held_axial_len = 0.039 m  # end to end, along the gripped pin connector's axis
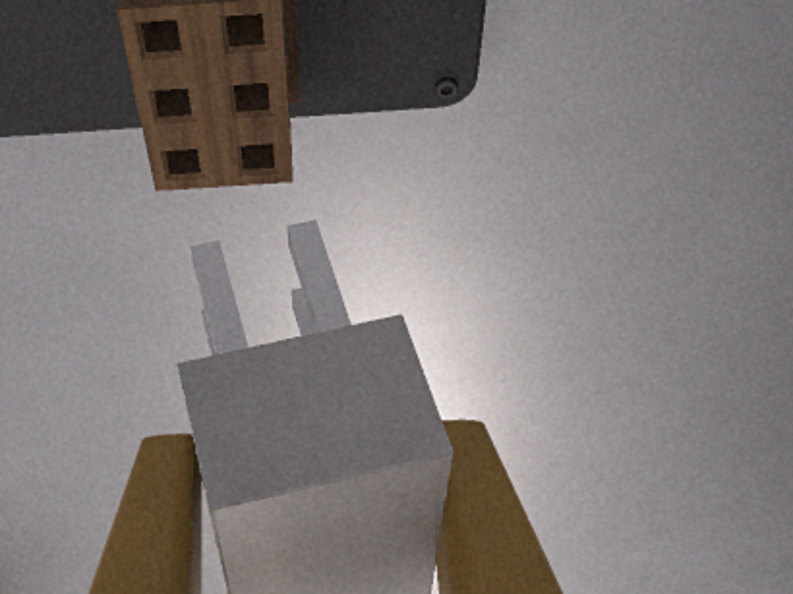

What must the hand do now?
Tilt the gripped pin connector's rear end 12° left, pivoting on its leading end. Shift the gripped pin connector 6.5 mm left and 1.7 mm away from the camera. Then push it straight in.

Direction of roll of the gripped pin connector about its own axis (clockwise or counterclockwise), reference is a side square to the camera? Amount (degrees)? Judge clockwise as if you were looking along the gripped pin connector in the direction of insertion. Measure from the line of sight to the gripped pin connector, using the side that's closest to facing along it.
6° clockwise

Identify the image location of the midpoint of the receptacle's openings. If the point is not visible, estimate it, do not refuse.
(212, 103)

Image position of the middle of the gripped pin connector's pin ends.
(260, 305)

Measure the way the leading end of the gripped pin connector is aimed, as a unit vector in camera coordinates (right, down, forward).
[-0.22, -0.83, 0.51]

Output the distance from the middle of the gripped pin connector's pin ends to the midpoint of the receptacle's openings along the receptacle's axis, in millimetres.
40.1

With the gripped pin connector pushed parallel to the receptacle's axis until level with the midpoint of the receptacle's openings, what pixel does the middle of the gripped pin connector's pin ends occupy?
(256, 94)
